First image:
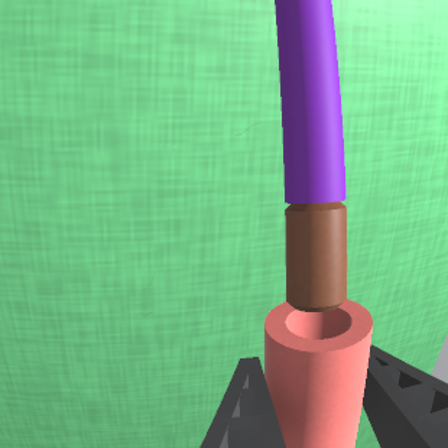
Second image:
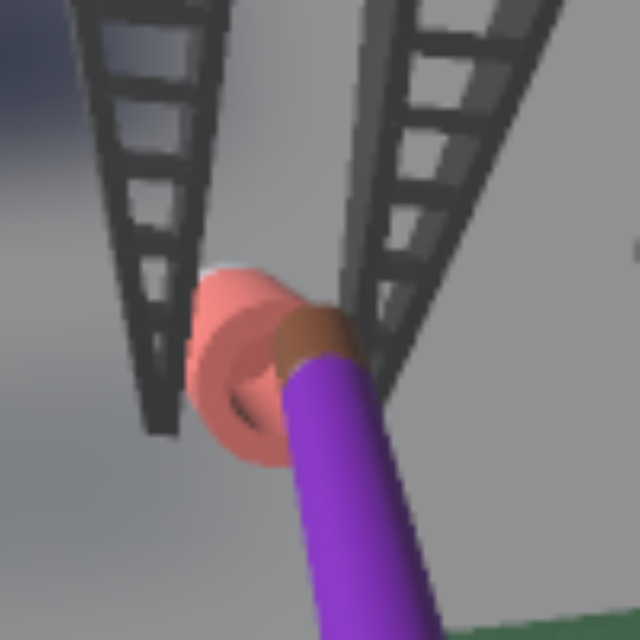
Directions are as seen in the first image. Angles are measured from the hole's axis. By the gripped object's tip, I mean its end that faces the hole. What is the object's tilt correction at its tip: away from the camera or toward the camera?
The tip needs 14° away from the camera.
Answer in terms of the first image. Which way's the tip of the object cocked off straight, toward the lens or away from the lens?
Toward
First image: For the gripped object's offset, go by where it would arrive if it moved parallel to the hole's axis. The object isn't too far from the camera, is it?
No, it isn't.
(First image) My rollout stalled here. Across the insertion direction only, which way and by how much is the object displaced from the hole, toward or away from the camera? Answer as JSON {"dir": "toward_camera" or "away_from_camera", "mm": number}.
{"dir": "toward_camera", "mm": 5.7}
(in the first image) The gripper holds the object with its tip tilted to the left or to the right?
The tip is tilted to the right.
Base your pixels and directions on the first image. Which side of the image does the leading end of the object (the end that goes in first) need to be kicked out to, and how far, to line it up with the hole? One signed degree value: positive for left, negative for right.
2°
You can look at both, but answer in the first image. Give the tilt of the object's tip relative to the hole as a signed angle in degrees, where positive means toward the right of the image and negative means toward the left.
+2°
